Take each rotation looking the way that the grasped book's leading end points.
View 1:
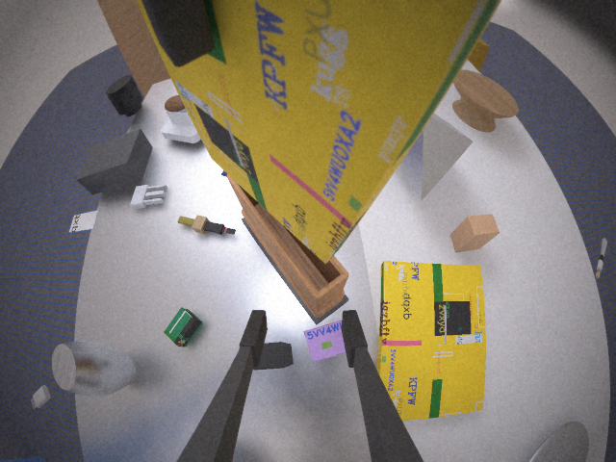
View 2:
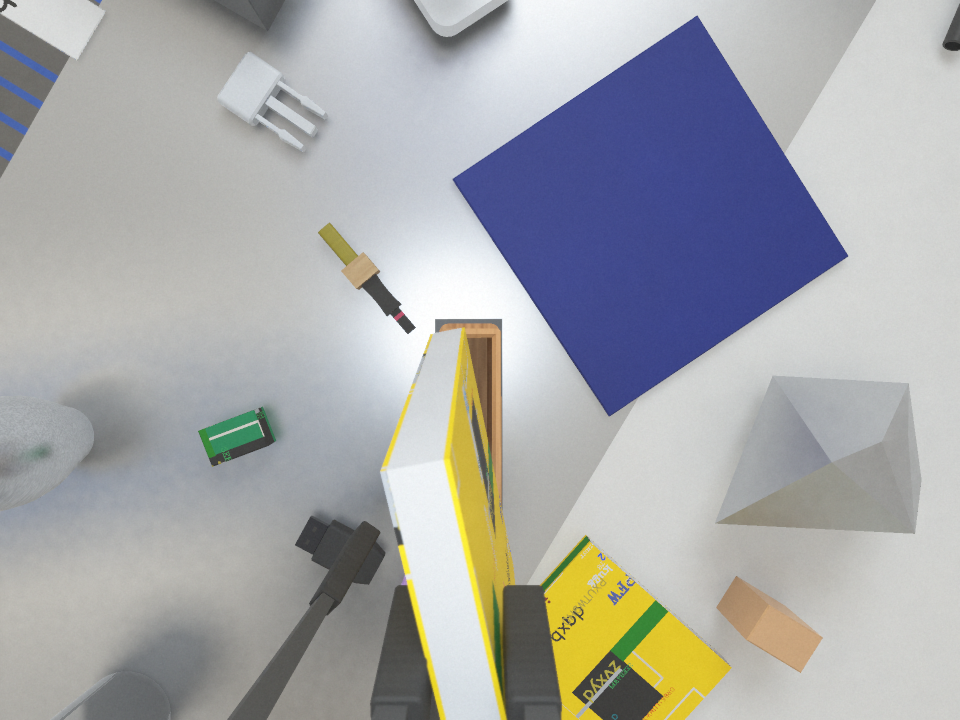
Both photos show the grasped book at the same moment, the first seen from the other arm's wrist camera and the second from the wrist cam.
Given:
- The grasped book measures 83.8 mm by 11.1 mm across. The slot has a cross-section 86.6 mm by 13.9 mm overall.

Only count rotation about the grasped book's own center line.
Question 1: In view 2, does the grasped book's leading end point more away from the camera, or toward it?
away
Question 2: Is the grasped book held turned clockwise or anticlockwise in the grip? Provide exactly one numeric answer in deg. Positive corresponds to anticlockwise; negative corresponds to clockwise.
11
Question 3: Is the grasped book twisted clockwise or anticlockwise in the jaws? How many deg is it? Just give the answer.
11 degrees anticlockwise
